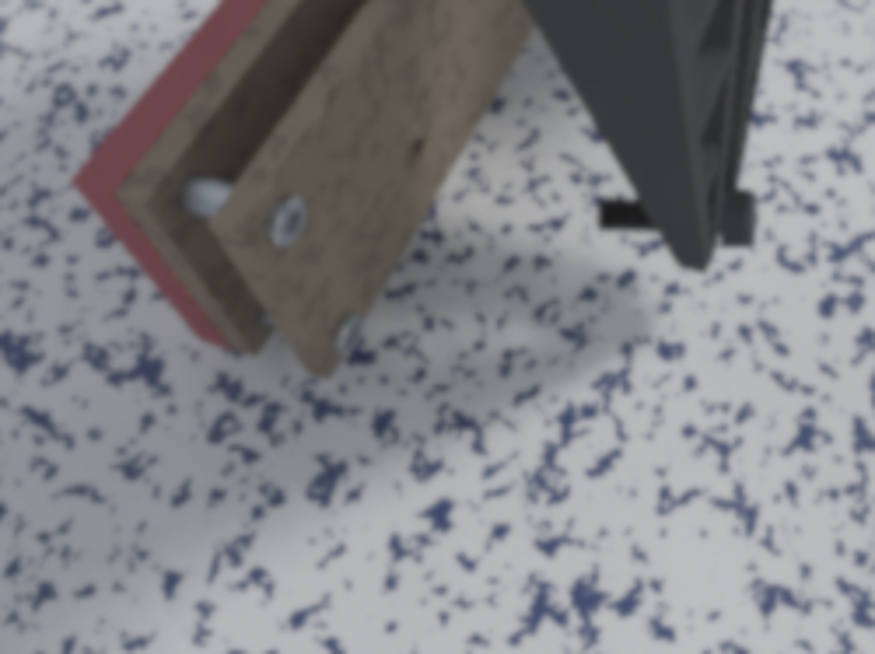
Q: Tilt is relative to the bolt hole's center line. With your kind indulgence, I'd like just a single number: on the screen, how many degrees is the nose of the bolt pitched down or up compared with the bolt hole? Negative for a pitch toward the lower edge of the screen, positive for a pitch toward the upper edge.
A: -14°

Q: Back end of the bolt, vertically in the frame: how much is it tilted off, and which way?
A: 14°, up

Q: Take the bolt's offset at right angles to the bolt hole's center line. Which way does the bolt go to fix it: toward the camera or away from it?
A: Away from the camera, 11.9 mm.
